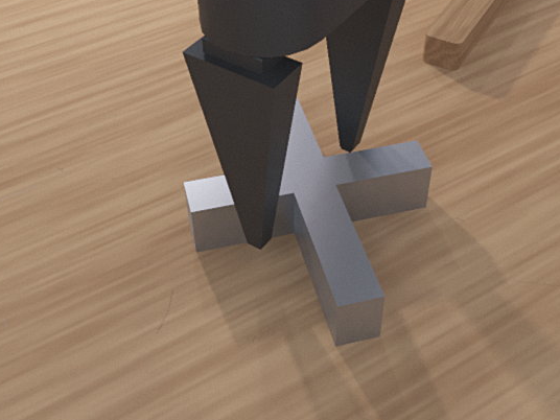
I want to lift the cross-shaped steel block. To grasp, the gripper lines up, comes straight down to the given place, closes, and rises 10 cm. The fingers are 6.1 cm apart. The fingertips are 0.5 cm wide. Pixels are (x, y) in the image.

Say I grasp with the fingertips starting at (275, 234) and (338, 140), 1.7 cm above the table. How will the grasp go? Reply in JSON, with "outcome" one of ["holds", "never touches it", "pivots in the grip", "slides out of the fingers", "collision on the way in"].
{"outcome": "holds"}
